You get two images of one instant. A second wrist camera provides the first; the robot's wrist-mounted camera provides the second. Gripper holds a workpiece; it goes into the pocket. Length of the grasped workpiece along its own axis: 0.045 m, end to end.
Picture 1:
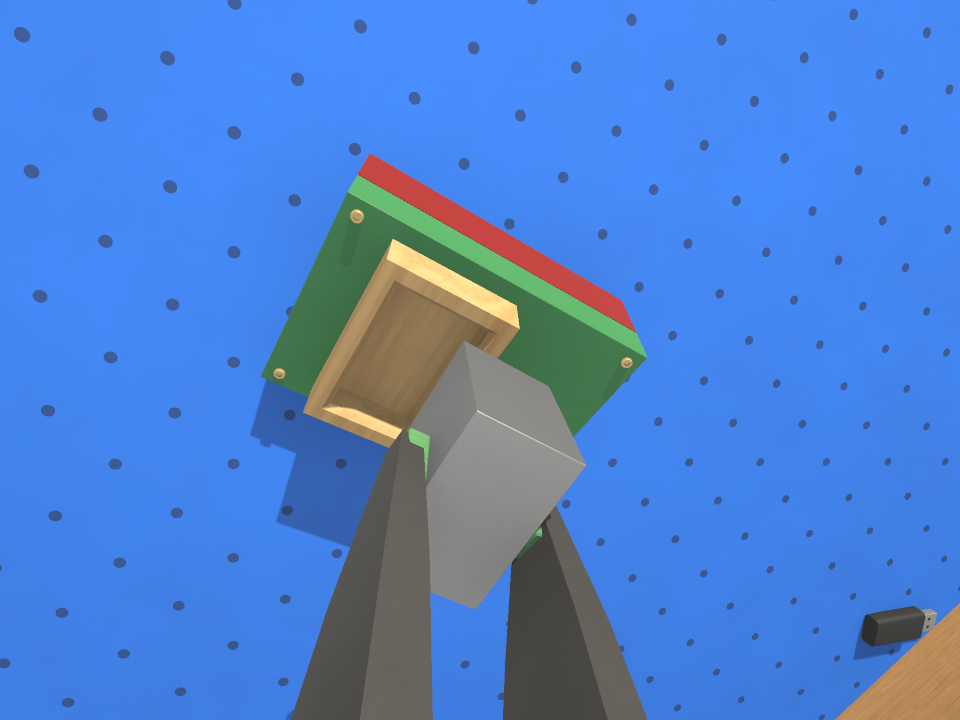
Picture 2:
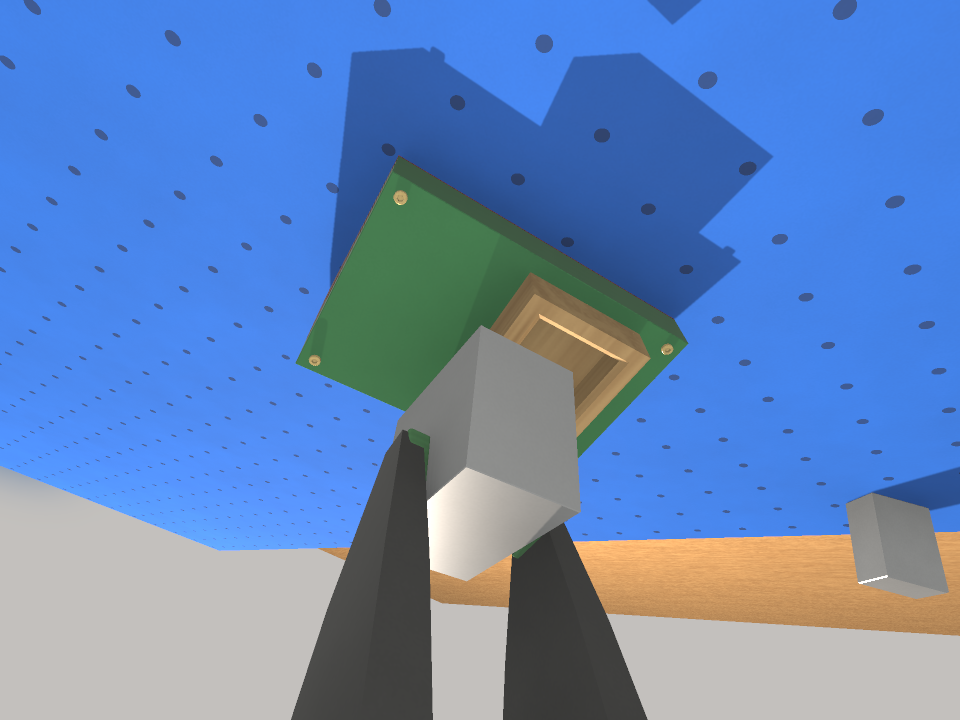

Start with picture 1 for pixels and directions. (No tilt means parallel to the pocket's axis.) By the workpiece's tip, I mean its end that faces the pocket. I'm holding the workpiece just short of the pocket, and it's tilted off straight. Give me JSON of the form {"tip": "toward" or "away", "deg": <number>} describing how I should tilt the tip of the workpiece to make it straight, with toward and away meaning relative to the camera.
{"tip": "toward", "deg": 12}
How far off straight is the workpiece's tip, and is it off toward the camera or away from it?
12°, away from the camera
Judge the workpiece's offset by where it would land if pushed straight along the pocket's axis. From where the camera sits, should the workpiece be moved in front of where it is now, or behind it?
in front
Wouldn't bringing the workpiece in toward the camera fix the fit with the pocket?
Yes
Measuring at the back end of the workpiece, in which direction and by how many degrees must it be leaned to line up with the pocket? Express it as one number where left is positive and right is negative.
+3°
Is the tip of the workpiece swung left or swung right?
It's swung left.
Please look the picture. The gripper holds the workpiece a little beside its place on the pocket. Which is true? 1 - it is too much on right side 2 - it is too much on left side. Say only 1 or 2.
1
